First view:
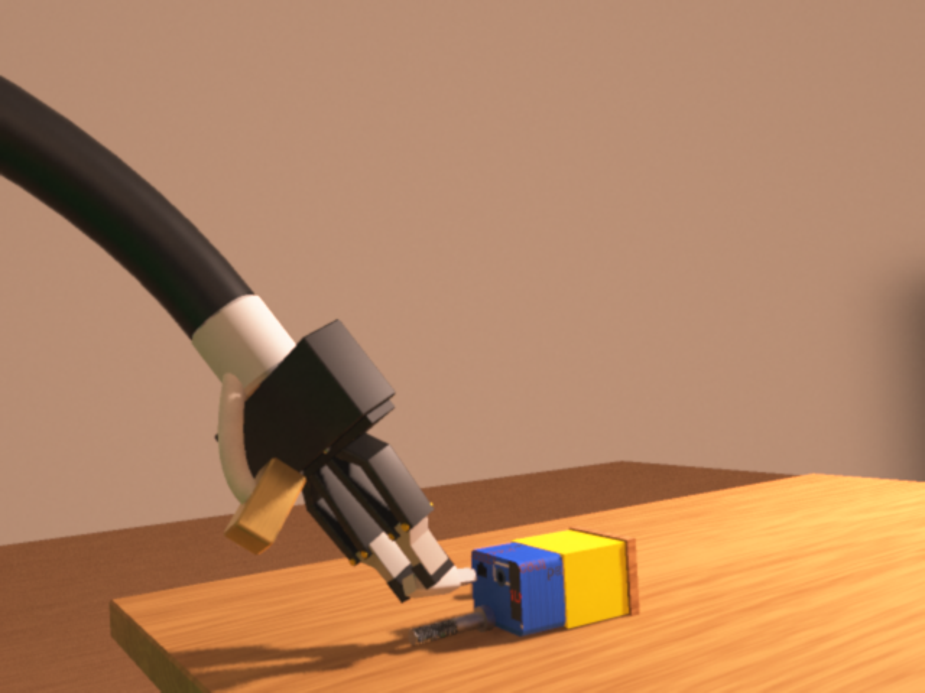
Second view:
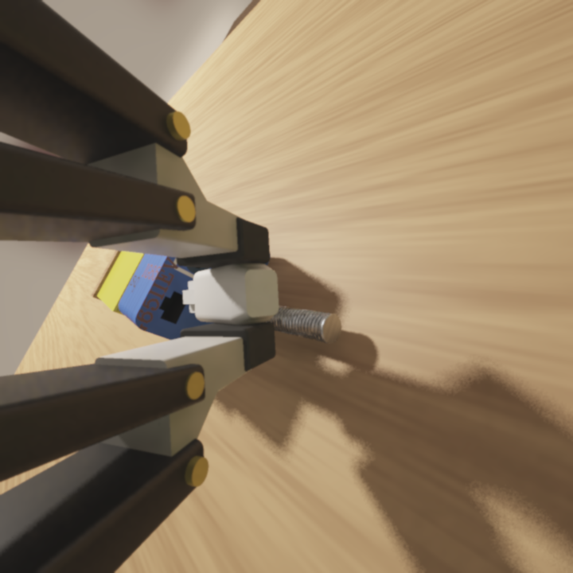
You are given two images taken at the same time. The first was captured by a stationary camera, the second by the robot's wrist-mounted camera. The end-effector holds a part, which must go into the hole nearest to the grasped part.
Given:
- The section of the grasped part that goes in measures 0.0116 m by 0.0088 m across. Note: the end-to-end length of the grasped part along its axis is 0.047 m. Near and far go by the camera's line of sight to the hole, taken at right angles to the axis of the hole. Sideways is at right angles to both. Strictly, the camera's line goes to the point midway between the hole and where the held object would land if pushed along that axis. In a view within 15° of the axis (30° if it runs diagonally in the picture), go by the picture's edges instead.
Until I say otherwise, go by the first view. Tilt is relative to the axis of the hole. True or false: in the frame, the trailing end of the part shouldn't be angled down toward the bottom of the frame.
False
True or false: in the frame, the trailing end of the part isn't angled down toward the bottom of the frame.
True
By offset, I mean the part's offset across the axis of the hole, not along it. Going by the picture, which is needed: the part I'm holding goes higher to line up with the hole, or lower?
higher
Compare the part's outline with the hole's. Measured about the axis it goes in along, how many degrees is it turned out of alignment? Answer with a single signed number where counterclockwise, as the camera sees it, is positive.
+27 degrees
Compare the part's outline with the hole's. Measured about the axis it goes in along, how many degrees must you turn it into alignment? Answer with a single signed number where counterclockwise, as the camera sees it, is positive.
-27 degrees
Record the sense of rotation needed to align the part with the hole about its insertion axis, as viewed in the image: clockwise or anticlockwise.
clockwise
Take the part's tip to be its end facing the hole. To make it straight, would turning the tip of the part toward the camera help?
Yes
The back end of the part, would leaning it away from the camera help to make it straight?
Yes
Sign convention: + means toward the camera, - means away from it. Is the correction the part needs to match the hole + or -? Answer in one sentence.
The correction is -.
